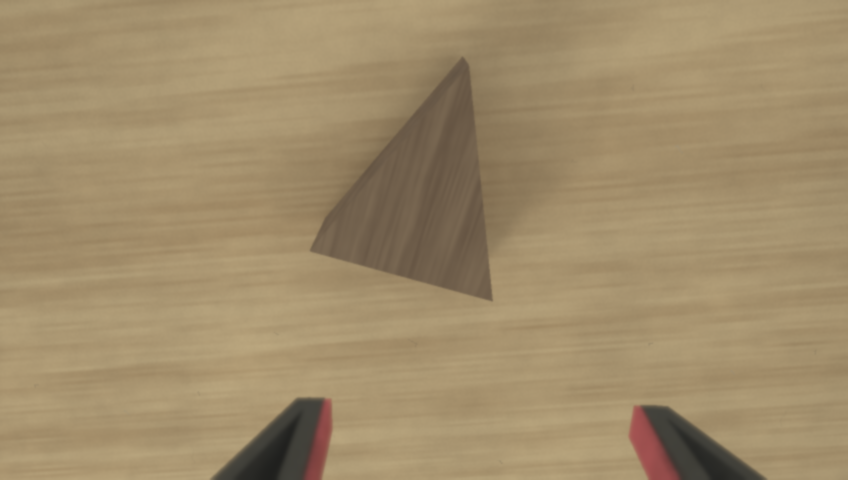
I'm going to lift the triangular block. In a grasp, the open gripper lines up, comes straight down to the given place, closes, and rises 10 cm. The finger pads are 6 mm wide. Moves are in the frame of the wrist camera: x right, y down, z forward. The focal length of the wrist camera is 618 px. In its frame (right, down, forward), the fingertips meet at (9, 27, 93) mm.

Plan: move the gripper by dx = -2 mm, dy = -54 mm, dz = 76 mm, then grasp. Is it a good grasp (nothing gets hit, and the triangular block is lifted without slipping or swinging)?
No
